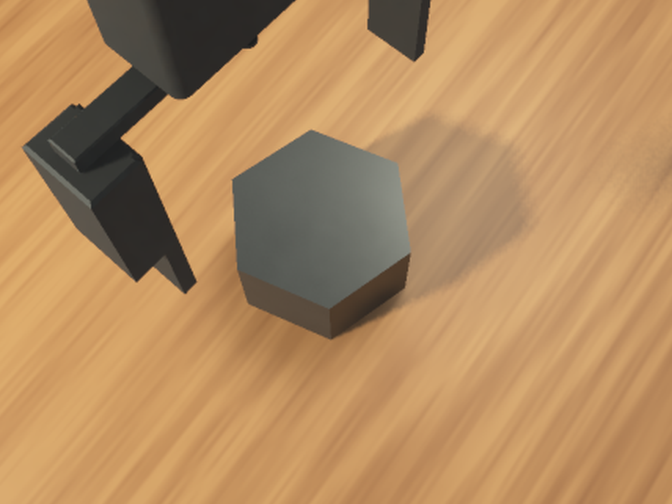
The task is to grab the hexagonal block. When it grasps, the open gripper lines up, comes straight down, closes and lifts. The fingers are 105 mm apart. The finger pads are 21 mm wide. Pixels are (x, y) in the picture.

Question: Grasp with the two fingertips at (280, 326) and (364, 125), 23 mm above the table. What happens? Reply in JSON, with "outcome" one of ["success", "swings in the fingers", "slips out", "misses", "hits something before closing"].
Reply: {"outcome": "success"}
